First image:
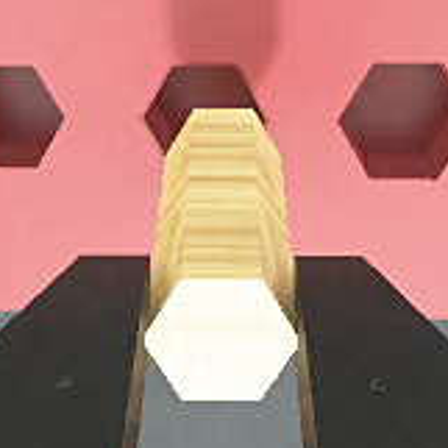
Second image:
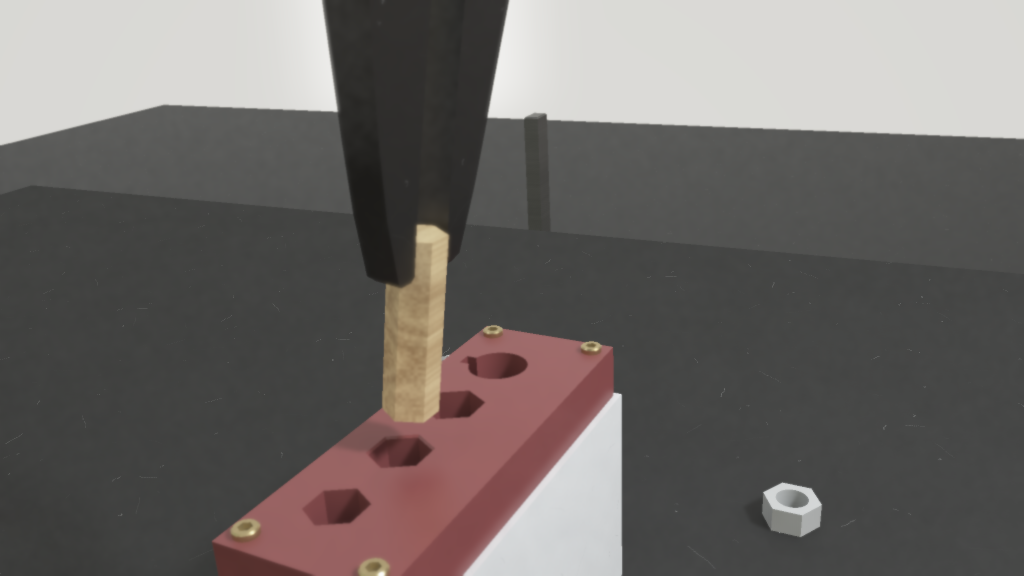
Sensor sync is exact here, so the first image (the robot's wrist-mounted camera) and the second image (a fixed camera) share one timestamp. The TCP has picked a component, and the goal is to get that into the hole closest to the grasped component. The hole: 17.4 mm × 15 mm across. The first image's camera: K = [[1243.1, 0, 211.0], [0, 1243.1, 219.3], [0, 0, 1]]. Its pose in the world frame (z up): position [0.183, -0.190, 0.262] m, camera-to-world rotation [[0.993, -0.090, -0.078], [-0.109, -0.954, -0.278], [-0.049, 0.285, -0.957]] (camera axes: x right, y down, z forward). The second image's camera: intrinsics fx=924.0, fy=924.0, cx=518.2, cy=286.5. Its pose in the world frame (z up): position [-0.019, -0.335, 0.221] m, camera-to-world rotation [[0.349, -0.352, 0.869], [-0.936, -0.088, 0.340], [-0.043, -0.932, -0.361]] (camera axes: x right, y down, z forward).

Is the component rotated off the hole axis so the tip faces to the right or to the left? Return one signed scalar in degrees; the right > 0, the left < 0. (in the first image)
-2
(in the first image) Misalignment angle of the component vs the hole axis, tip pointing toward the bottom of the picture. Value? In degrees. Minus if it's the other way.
-7
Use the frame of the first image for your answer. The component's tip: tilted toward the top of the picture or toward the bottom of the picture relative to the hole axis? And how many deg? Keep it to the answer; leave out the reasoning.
7 degrees up
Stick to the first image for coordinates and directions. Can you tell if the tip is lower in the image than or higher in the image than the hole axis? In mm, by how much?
2.4 mm lower
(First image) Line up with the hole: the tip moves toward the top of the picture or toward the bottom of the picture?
Up
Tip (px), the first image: (223, 155)
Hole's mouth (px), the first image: (204, 119)
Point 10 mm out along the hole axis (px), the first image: (199, 135)
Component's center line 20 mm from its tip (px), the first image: (222, 216)
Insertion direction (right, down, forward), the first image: [0.05, -0.28, 0.96]
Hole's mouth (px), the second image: (400, 450)
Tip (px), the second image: (410, 409)
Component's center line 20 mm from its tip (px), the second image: (413, 341)
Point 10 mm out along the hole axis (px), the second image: (396, 418)
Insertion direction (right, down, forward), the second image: [0.04, 0.93, 0.36]
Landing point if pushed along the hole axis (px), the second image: (414, 446)
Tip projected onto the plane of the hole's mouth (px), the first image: (226, 136)
